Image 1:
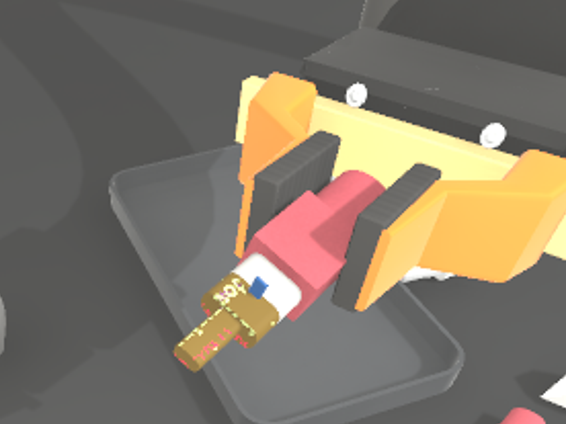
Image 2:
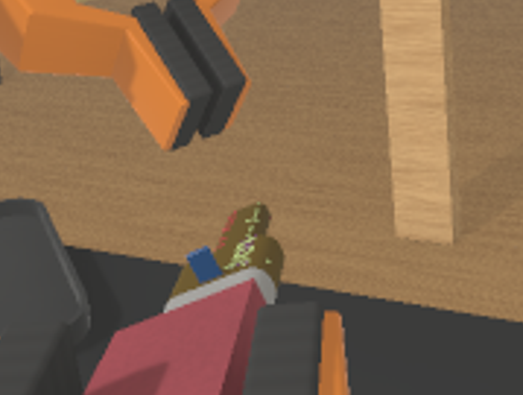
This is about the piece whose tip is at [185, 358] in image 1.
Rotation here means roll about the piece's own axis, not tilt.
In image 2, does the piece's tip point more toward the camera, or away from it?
Away

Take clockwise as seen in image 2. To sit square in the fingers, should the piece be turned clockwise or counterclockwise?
Clockwise

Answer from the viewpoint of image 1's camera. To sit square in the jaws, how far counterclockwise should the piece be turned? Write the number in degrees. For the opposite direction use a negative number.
20

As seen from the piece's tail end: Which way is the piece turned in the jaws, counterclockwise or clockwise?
Counterclockwise

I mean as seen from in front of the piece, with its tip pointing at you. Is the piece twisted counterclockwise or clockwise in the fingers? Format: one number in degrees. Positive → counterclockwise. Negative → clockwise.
-20
